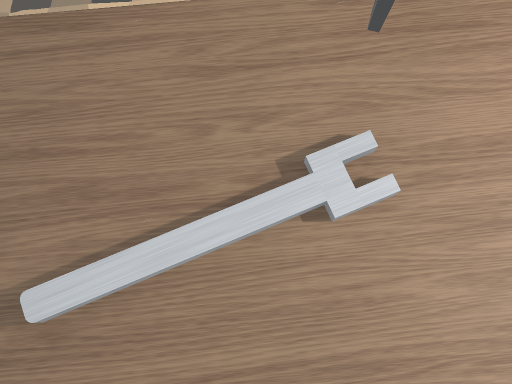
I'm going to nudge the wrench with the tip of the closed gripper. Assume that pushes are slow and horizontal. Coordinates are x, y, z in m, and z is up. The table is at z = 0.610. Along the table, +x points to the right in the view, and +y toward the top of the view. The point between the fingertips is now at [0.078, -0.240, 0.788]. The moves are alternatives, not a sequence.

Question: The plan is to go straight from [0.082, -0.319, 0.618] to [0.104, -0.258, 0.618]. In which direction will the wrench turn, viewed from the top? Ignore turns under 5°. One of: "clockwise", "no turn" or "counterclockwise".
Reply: counterclockwise

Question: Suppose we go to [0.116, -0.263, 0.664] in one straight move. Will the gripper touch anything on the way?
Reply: No.

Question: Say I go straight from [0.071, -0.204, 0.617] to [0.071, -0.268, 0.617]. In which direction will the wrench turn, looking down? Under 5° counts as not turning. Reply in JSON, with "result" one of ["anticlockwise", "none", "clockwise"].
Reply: {"result": "clockwise"}
